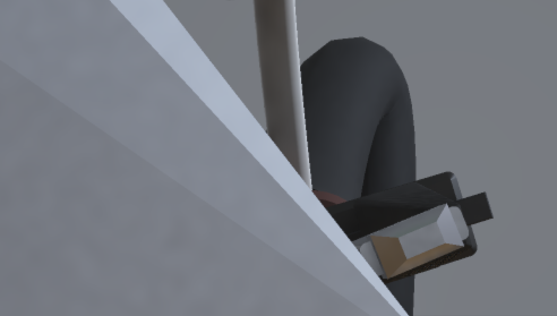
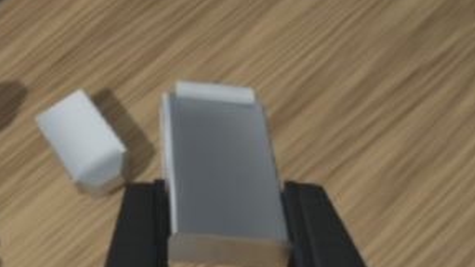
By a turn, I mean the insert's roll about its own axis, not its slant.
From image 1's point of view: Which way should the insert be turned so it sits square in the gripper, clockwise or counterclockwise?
Clockwise

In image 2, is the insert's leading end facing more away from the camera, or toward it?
Away

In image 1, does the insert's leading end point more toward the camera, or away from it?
Toward

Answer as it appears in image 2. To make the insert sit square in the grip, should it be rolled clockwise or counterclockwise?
Counterclockwise

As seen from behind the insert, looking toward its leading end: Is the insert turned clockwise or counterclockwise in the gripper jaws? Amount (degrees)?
Clockwise, 5 degrees

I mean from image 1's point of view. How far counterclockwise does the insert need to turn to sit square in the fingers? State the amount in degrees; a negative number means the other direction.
-5
